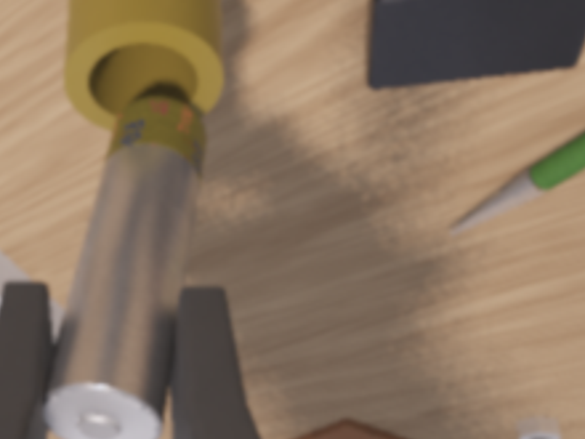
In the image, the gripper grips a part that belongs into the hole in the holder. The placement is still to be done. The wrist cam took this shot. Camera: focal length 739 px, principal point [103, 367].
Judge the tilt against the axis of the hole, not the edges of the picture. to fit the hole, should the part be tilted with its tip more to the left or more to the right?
left
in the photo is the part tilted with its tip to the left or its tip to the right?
right
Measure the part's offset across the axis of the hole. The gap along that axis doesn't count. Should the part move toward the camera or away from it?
toward
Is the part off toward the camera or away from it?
away
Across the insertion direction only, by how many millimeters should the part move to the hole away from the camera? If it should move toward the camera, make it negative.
-10 mm
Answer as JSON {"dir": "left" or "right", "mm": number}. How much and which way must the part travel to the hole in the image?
{"dir": "left", "mm": 3}
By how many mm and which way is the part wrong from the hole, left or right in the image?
3 mm right
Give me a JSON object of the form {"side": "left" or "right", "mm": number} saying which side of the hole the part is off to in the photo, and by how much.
{"side": "right", "mm": 3}
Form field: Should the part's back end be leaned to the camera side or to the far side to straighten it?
The back end should be leaned 15° to the far side.
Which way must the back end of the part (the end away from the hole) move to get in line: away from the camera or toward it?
Away from the camera
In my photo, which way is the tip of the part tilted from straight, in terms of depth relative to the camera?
Away from the camera
